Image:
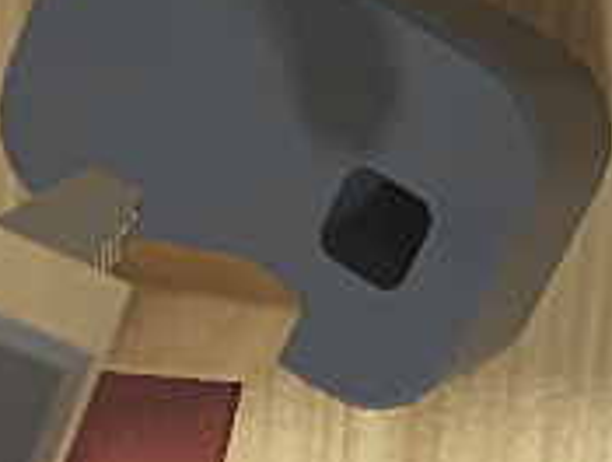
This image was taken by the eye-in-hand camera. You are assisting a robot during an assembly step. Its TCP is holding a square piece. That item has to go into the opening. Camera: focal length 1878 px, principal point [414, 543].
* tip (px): [248, 320]
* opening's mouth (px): [374, 228]
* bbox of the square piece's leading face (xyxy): [193, 250, 306, 391]
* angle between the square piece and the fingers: 38°
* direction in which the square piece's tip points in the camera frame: [0.54, -0.02, 0.84]
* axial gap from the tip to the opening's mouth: 28.0 mm
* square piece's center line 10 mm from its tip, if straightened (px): [196, 339]
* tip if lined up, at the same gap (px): [251, 266]
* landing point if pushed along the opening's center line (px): [371, 276]
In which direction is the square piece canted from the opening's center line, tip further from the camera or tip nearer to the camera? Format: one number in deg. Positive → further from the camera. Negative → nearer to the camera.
-5
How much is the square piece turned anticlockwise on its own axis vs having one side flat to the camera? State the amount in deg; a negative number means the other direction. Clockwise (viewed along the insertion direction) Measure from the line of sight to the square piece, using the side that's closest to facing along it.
-25
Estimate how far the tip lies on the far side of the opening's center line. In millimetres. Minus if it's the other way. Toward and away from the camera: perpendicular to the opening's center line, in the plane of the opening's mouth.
+2.2
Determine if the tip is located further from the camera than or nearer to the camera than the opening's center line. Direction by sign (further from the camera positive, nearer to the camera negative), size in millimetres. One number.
+2.2
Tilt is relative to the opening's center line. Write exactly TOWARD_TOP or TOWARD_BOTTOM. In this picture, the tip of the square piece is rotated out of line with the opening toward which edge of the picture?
TOWARD_BOTTOM
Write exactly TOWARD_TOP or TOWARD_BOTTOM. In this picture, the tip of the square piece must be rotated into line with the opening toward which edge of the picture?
TOWARD_TOP
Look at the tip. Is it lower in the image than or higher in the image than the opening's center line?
lower
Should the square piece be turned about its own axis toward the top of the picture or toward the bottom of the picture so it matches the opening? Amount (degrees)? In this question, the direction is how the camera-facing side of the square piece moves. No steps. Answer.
1° down
